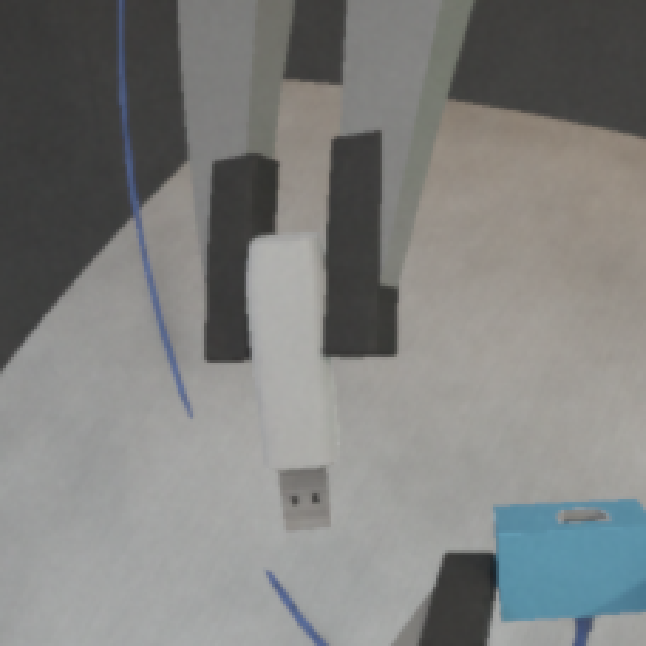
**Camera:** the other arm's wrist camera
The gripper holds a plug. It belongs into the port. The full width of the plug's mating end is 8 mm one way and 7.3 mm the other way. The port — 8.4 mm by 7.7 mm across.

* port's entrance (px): (582, 515)
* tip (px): (310, 520)
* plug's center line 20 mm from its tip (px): (298, 410)
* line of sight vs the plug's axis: 65°
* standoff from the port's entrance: 2.9 mm
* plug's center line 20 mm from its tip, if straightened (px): (298, 406)
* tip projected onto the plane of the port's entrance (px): (311, 536)
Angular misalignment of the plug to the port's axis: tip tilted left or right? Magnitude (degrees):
1° left
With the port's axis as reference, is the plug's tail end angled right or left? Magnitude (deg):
1° right
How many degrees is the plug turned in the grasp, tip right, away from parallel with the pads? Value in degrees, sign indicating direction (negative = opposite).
-5
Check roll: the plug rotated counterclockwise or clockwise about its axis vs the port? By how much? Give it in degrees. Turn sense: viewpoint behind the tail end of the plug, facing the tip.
Hard to tell from this view: probably between 6° clockwise and 24° counterclockwise. A closer look or another angle would help.
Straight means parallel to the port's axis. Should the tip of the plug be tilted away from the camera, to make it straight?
No
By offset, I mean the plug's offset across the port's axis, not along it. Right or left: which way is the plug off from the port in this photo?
It's off to the left.
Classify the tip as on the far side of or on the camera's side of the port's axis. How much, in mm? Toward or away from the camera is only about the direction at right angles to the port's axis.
1.1 mm to the camera's side
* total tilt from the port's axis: 10°
